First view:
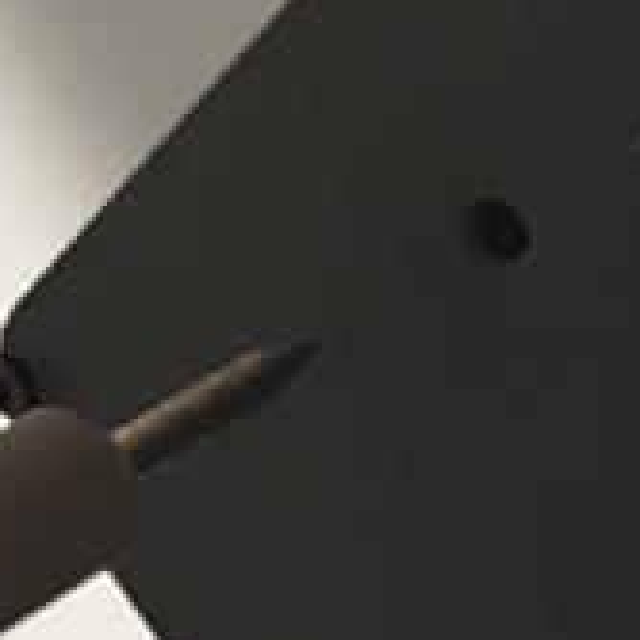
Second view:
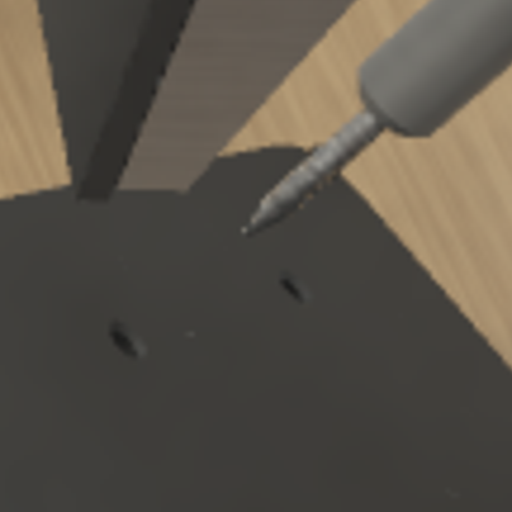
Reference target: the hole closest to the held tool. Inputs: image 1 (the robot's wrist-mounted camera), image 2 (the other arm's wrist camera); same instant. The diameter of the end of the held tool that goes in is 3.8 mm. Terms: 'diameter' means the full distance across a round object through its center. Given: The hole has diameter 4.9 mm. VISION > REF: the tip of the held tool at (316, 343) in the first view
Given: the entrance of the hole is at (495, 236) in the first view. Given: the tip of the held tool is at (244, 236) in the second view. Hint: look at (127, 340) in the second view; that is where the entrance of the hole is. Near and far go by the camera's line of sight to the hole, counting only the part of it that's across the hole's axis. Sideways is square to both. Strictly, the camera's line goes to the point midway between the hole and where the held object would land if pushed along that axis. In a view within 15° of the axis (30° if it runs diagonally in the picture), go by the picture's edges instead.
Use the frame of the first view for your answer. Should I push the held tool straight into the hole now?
Yes. It's lined up and straight, so push it straight in.
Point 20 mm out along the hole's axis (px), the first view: (329, 336)
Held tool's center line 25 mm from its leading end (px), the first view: (80, 484)
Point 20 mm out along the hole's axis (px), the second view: (235, 244)
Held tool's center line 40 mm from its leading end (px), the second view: (488, 16)
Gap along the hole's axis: 22 mm
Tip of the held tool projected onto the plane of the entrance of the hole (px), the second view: (128, 340)
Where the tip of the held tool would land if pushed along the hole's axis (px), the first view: (496, 236)
